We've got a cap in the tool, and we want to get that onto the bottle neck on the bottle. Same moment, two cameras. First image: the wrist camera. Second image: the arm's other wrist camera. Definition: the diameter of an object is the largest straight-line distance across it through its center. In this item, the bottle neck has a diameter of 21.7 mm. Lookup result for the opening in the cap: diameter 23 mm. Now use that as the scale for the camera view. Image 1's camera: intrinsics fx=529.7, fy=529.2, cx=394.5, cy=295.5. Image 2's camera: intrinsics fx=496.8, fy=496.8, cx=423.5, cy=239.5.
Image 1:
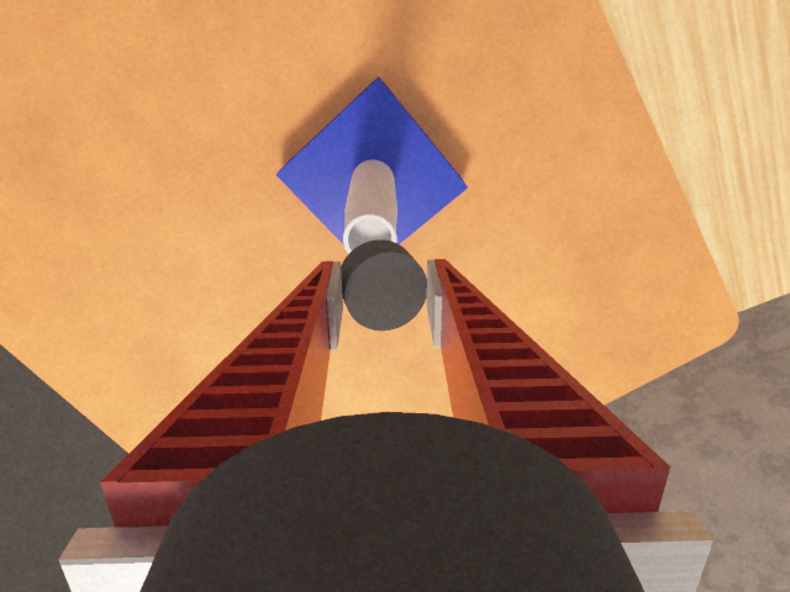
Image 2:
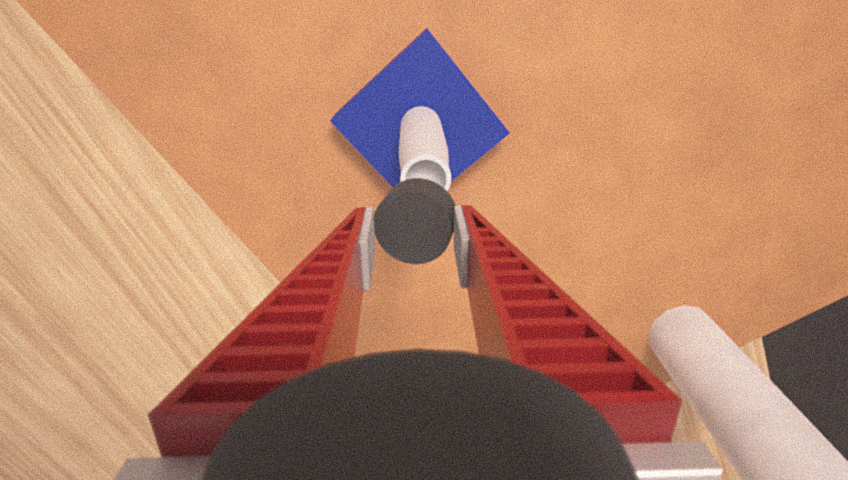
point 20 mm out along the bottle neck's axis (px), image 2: x=427, y=196
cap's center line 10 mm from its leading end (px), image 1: x=384, y=289
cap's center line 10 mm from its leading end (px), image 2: x=413, y=225
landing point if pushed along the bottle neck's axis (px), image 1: x=377, y=240
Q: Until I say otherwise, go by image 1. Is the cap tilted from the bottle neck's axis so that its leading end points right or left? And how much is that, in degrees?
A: left, 14°
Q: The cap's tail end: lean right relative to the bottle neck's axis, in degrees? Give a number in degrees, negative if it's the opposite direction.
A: 14
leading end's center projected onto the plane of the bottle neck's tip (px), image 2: x=418, y=179
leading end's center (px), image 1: x=377, y=277
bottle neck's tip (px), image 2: x=425, y=179
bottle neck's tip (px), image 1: x=369, y=240
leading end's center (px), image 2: x=420, y=213
